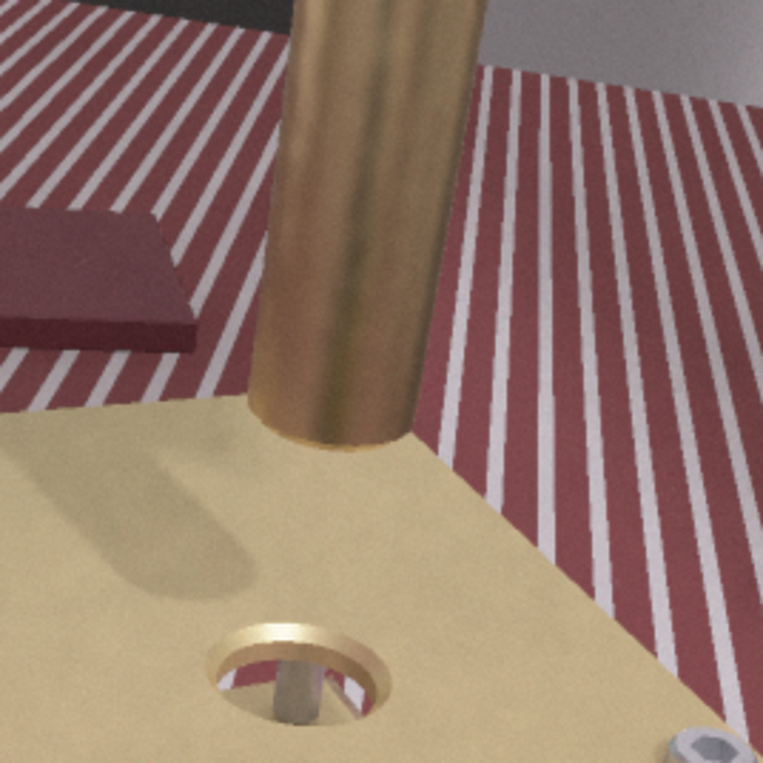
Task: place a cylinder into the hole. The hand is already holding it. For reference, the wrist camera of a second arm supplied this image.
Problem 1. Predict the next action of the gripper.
It's lined up and straight, so guide it straight in.
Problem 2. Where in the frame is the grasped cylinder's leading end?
(329,420)
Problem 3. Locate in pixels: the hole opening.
(298,672)
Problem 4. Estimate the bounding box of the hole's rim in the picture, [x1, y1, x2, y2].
[217, 630, 378, 718]
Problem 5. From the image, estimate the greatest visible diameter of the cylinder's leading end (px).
143 px
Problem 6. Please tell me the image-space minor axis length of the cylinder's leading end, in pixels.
58 px
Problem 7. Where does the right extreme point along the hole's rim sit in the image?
(378,683)
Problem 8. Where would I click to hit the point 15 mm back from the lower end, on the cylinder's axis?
(362,197)
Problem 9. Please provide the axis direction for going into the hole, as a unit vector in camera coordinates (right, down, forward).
[-0.12, 0.83, 0.54]
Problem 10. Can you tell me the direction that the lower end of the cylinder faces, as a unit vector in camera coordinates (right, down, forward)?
[-0.13, 0.84, 0.53]
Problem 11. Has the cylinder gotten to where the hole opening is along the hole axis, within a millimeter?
No
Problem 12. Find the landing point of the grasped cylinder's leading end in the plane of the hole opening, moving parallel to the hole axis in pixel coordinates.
(294,672)
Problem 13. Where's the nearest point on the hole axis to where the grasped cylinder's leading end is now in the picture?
(333,420)
